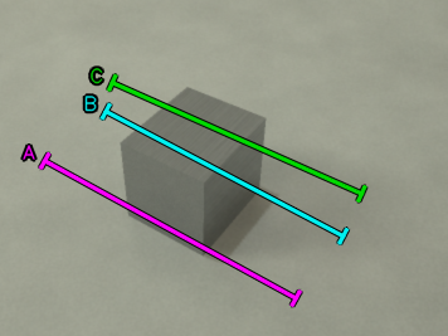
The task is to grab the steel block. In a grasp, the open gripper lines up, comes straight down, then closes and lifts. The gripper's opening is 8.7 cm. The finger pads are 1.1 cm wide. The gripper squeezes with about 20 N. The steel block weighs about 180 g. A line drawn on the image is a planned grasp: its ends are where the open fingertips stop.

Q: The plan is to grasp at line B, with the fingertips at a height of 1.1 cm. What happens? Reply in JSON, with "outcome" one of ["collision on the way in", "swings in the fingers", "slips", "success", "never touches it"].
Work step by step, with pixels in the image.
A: Open fingertips: (105, 111) and (343, 236)
Way in: clear.
The fingers overlap it by 1.8 cm from their tips.
Width at the pads: 2.7 cm
Once gripped, the pads press on it head-on.
Weight: about 180 g
Center of mass: (194, 168), 0.7 cm horizontally from the middle of where it's gripped
The pads can hold that.
Answer: {"outcome": "success"}
